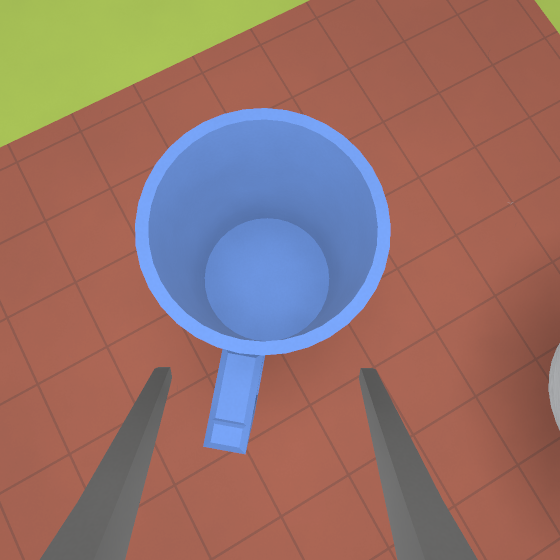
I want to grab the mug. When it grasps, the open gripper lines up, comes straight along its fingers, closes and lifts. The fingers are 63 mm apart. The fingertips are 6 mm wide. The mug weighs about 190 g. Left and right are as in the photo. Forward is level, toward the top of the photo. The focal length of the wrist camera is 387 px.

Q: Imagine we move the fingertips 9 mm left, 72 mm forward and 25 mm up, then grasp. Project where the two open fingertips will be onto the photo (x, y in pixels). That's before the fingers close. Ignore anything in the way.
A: (131, 128) and (342, 132)

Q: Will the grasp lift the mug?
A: No.

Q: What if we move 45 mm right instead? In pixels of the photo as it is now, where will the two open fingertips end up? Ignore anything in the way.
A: (306, 371) and (491, 372)

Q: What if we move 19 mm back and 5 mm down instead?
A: (172, 427) and (358, 427)
